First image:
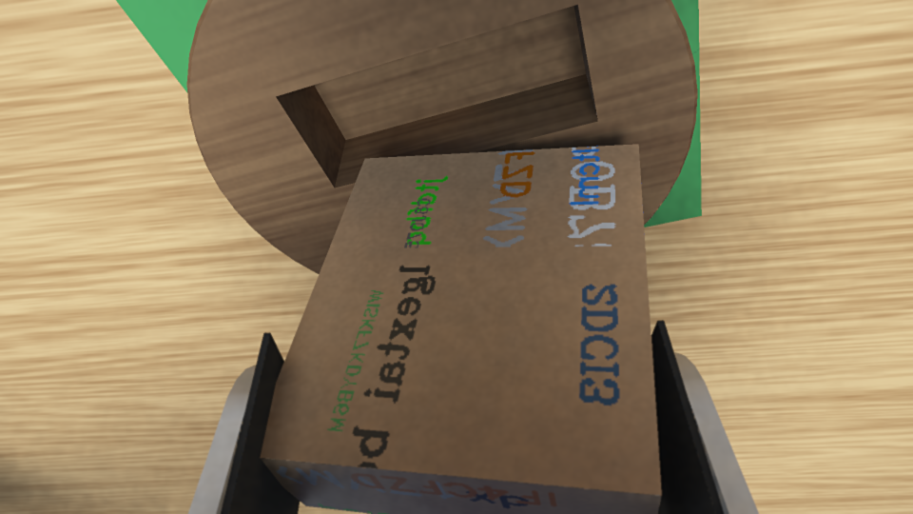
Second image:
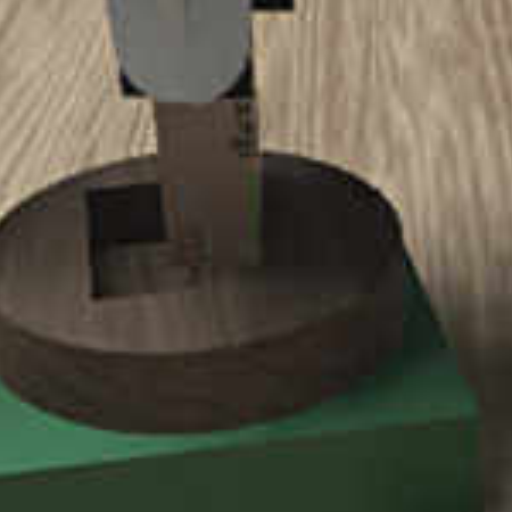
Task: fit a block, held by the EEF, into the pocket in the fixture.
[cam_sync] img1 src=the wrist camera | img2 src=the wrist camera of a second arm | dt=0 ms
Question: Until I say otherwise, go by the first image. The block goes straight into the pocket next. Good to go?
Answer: No. Tilt the block's back end 8° to the right, pivoting on its leading end. Turn it 7° anticlockwise, as seen from its back end. Shift the block 9.1 mm to the left and 12.7 mm nearer to the camera. Then slide it straight in.

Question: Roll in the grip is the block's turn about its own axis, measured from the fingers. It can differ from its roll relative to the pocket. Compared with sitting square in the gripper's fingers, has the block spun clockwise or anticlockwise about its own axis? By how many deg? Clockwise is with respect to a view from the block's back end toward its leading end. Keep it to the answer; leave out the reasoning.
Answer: anticlockwise, 10°

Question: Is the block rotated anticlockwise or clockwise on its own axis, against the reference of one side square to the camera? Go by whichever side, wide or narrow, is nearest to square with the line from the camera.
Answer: anticlockwise
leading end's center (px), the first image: (500, 190)
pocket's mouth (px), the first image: (439, 109)
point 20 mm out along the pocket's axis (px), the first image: (433, 206)
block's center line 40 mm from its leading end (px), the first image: (460, 441)
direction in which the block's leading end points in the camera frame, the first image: [0.16, -0.76, 0.63]
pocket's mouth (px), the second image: (138, 235)
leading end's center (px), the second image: (217, 197)
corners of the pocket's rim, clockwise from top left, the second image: (85, 189), (179, 179), (198, 288), (91, 300)
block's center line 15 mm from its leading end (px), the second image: (211, 126)
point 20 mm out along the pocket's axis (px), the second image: (127, 131)
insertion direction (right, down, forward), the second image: [0.07, 0.93, 0.35]
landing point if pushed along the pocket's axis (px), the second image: (219, 213)
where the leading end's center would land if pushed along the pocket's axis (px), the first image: (500, 177)
